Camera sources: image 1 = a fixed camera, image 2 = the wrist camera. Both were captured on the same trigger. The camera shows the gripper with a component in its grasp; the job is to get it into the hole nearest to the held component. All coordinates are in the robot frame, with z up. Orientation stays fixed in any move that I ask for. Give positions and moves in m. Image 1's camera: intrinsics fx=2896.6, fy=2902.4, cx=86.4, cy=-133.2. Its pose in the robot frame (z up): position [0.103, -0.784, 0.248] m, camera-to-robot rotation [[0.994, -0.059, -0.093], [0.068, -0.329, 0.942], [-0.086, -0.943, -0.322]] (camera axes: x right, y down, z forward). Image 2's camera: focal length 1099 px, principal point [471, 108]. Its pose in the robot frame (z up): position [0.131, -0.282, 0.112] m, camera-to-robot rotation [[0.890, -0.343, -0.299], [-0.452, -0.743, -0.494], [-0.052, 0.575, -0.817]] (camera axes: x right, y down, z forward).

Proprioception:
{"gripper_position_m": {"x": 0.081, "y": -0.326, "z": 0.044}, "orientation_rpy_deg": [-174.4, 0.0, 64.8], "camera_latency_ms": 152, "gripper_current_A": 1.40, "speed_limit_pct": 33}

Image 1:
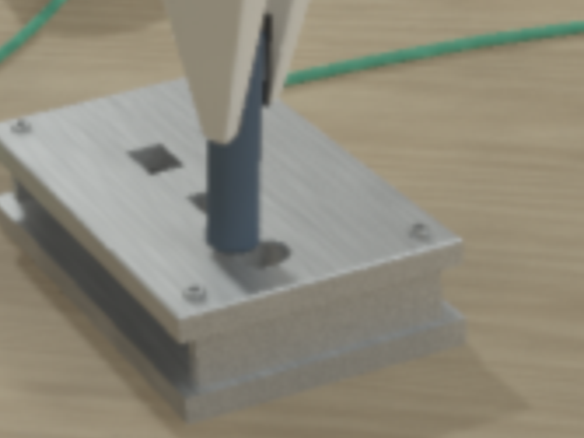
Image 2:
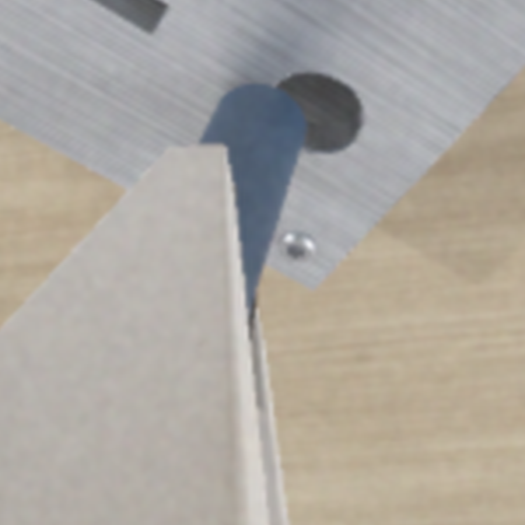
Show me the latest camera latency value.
152 ms
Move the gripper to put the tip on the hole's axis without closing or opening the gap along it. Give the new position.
{"x": 0.086, "y": -0.328, "z": 0.044}
